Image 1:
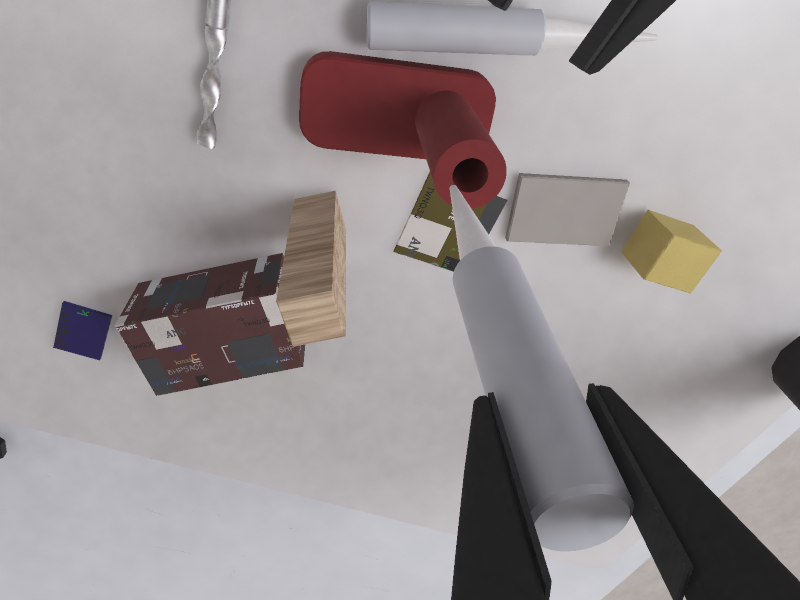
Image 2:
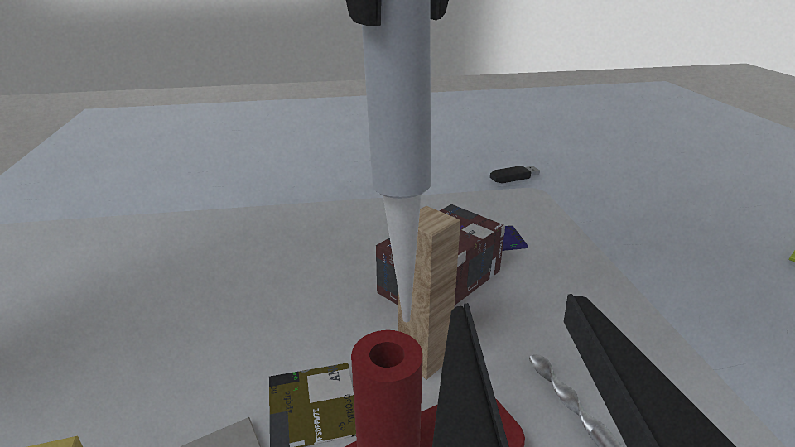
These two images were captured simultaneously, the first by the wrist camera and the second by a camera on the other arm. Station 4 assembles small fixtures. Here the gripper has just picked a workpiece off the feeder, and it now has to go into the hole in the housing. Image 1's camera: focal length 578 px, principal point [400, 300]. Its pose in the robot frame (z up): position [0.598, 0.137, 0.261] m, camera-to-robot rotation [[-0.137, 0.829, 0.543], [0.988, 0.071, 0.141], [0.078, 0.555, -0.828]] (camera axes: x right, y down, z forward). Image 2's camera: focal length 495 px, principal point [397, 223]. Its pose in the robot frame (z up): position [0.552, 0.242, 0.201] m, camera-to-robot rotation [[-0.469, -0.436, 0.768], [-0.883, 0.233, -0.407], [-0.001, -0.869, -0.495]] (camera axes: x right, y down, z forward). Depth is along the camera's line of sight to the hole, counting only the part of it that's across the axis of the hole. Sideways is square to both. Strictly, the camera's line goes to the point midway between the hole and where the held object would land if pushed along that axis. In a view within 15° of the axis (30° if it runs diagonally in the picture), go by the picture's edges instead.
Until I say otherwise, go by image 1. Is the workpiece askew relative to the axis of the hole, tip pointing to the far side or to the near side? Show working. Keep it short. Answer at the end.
If it were straight, the workpiece would be seen about 25° from end-on
It's seen about 27° from end-on
Its tail end leans 27 - 25 = 2° to the far side, so its tip points to the near side
Final answer: Near side
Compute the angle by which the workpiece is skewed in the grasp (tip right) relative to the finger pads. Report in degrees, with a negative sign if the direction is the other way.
-1
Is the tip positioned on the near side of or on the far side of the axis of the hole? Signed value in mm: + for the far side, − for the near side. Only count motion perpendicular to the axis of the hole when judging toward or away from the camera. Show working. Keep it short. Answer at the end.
Image 1: tip at [453, 188], hole at [470, 175]
Image 2: tip at [406, 320], hole at [387, 354]
Let g be the gap along the axis, d the offset away from image 1's camera, and s the offset to the right in image 1
s ≈ -6.8 mm
In image 1 it looks 1.1 mm out along the axis: 0.41 g + 0.91 d + 0.04 s = 1.1
In image 2 it looks 11.3 mm out along the axis: 0.71 g + 0.36 d - 0.6 s = 11.3
Solving: g = 12.2 mm, d = -4.0 mm
Final answer: -4.0
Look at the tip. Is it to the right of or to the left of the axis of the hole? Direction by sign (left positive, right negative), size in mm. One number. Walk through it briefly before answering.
Tip at [453, 188], hole at [470, 175]
Gap along the axis ≈ 12.2 mm
Pushed straight in, it lands at [447, 174]
Its miss has a component of 20.2 px left
Scale that way ≈ 2.98 px/mm
Offset = 20.2 / 2.98 = 6.8 mm
Final answer: 6.8
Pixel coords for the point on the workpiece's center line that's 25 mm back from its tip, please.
[467, 225]
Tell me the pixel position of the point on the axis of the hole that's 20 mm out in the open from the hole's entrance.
[481, 199]
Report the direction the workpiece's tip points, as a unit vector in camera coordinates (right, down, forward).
[-0.09, -0.59, 0.80]
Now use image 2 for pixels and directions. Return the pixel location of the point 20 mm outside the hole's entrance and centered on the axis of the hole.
[386, 309]
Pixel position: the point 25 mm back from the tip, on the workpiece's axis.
[404, 258]
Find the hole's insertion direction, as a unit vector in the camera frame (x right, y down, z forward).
[0.00, 0.87, 0.49]
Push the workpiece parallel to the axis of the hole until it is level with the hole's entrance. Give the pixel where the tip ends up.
[406, 346]
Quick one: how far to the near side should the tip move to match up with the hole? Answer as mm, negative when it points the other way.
3.9
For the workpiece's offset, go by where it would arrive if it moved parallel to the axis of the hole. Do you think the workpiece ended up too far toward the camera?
No
